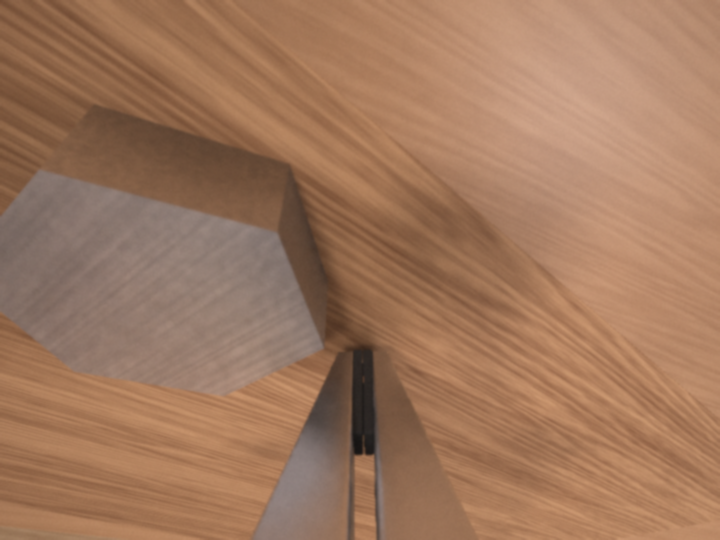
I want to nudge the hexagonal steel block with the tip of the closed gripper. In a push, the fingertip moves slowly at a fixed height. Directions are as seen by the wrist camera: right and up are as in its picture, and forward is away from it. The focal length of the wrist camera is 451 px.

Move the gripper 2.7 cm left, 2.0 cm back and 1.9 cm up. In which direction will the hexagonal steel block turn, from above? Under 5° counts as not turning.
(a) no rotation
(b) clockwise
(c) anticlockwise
a
